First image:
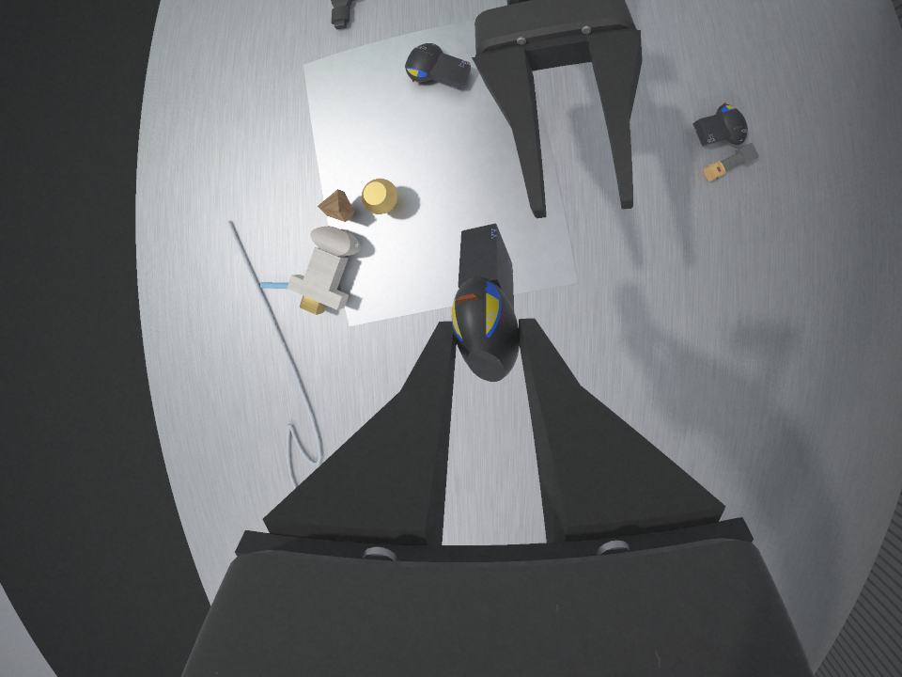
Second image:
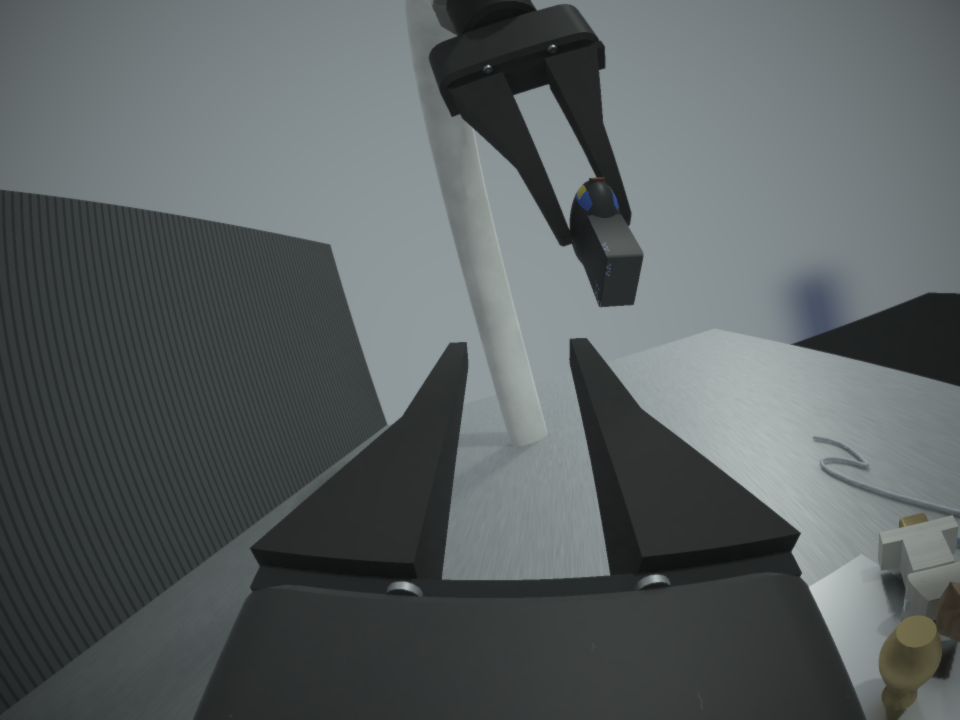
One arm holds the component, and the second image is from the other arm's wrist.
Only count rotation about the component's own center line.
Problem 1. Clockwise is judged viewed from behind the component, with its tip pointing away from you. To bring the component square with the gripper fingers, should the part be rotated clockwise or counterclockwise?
Clockwise

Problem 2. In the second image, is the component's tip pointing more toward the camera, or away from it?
Toward

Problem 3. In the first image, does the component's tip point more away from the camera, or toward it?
Away
